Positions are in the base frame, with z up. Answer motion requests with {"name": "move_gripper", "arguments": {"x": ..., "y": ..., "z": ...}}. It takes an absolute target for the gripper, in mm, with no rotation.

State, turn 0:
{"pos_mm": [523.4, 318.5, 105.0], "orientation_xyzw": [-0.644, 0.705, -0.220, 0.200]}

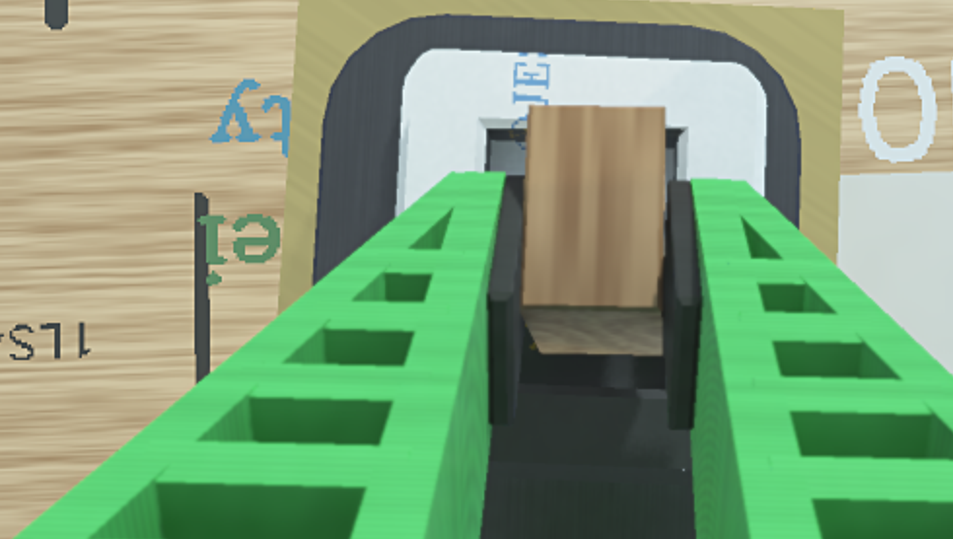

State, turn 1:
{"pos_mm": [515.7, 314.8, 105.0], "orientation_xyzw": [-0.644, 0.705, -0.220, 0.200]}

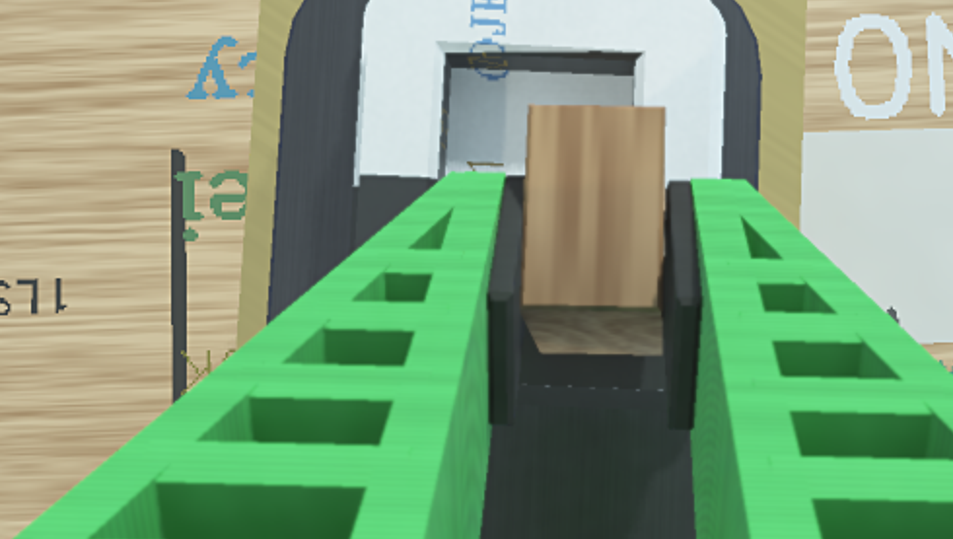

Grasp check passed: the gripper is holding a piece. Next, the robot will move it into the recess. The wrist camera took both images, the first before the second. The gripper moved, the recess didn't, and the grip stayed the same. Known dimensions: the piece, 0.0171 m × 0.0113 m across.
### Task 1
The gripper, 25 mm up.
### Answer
{"name": "move_gripper", "arguments": {"x": 515.7, "y": 314.8, "z": 130.0}}
